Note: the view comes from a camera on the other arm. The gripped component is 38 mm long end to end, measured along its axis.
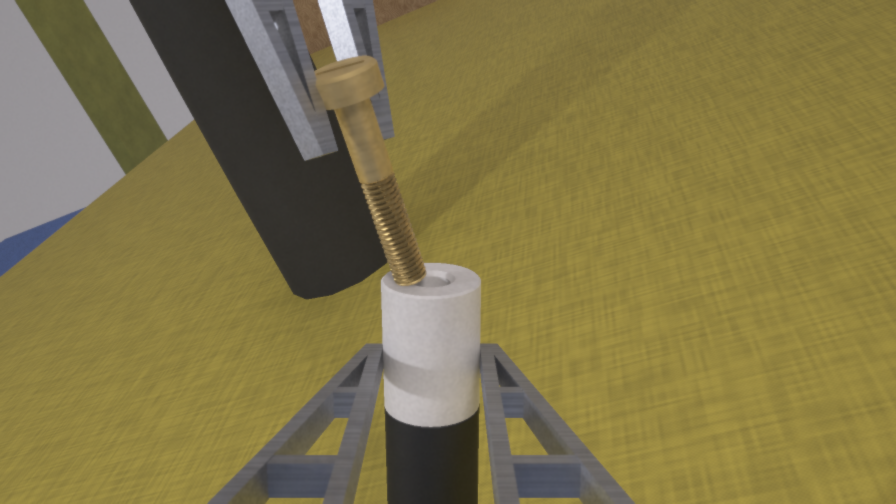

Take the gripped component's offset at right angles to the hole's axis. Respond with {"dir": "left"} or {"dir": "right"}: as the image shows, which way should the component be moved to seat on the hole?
{"dir": "right"}
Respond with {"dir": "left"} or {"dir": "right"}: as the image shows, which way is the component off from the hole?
{"dir": "left"}
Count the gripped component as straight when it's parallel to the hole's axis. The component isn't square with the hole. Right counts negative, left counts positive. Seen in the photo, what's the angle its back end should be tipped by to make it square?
-16°
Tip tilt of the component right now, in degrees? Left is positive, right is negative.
-16°
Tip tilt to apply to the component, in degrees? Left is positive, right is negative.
+16°
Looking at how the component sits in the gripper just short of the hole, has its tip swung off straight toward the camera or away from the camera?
Its tip has swung 9° away from the camera.
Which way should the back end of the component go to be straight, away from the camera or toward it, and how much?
Away from the camera, 9 degrees.
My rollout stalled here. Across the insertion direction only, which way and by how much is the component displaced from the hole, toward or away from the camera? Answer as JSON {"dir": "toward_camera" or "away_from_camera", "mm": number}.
{"dir": "toward_camera", "mm": 1.9}
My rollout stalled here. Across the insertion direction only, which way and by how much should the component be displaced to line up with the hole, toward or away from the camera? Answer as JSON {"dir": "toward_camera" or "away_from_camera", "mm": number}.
{"dir": "away_from_camera", "mm": 1.9}
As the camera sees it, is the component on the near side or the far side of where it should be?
the near side
